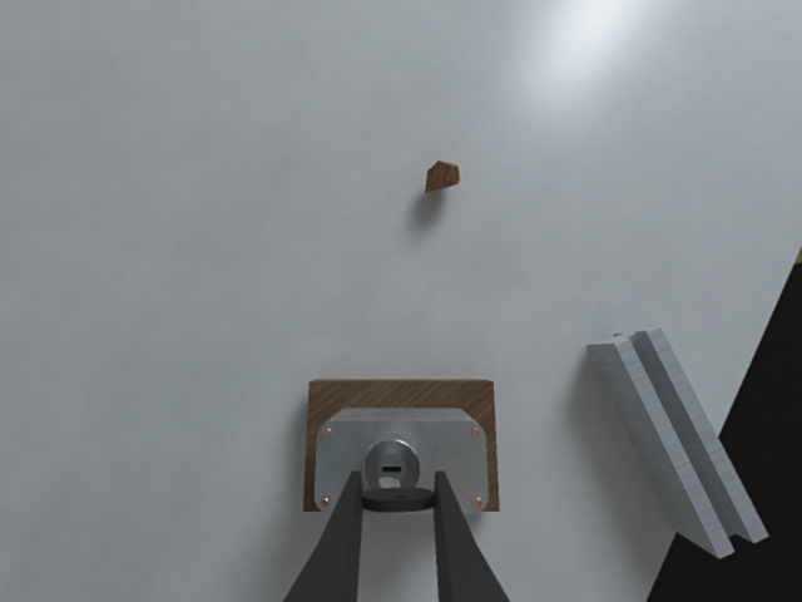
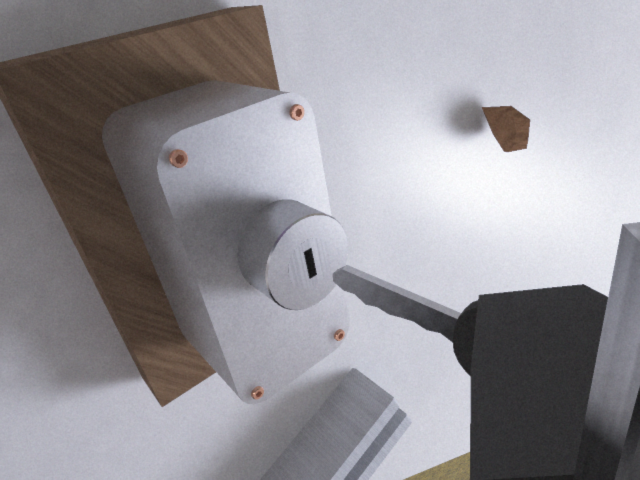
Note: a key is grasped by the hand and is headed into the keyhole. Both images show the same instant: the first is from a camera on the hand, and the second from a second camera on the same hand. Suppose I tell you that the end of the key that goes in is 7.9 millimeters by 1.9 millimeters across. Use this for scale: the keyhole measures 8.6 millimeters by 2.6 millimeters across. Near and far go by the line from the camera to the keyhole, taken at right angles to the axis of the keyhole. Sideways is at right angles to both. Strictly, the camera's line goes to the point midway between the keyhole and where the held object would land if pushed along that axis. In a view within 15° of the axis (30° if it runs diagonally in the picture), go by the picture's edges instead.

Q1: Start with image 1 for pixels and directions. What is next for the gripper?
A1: Swing the key's rear end 6° to the left and 13° away from the viewer, pivoting on its tip. Move the key 1.5 mm to the right and 0.8 mm toward the viewer. Then push it straight in.
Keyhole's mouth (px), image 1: (391, 469)
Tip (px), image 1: (387, 479)
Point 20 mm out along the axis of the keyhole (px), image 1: (390, 486)
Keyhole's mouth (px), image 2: (310, 263)
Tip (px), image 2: (335, 275)
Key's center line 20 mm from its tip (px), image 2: (409, 308)
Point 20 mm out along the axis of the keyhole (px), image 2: (363, 294)
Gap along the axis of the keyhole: 11.0 mm
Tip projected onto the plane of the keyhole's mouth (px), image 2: (307, 259)
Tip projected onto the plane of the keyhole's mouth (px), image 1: (388, 470)
